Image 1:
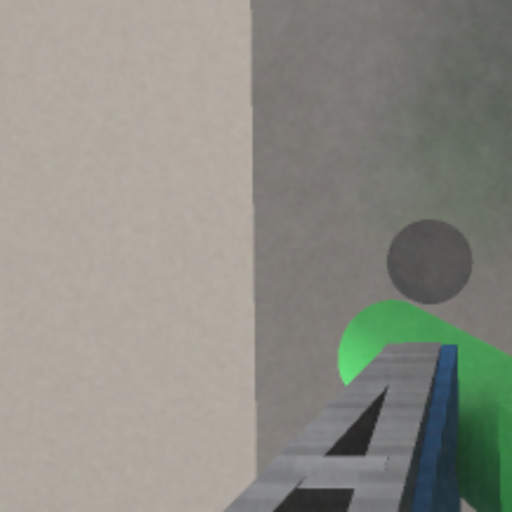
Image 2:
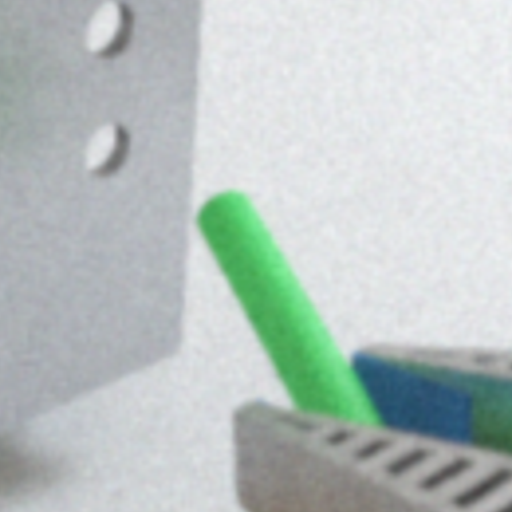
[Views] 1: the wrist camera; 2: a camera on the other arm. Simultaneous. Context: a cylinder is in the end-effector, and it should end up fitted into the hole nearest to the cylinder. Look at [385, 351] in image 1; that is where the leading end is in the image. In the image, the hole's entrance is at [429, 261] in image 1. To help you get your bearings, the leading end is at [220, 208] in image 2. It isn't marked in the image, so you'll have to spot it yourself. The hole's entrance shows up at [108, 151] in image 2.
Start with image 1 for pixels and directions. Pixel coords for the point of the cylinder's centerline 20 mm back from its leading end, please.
[433, 384]

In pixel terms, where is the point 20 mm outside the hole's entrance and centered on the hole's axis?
[408, 323]

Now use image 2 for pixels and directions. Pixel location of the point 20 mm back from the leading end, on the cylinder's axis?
[265, 287]

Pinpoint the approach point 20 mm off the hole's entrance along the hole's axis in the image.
[183, 190]

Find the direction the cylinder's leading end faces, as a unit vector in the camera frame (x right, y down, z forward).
[-0.25, -0.71, 0.66]

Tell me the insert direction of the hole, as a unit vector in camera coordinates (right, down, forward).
[-0.59, -0.46, 0.67]

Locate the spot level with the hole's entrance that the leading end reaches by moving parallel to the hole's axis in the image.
[113, 150]

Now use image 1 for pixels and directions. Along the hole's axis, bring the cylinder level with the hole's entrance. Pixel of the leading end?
[420, 259]

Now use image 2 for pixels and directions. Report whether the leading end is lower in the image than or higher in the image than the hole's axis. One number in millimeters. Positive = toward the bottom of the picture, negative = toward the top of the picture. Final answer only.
-0.4

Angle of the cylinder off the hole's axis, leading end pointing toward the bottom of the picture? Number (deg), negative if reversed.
-22

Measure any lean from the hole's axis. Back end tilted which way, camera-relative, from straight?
Toward the camera.

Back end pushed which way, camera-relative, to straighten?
Away from the camera.

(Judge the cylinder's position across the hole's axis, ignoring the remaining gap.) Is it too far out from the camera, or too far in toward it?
Too far out from the camera, 1.1 mm.

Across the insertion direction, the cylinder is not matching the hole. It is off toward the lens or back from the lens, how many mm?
Back from the lens, 1.1 mm.

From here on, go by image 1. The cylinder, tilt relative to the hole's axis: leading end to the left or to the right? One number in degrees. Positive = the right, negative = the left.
-15

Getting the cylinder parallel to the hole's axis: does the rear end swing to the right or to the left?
left
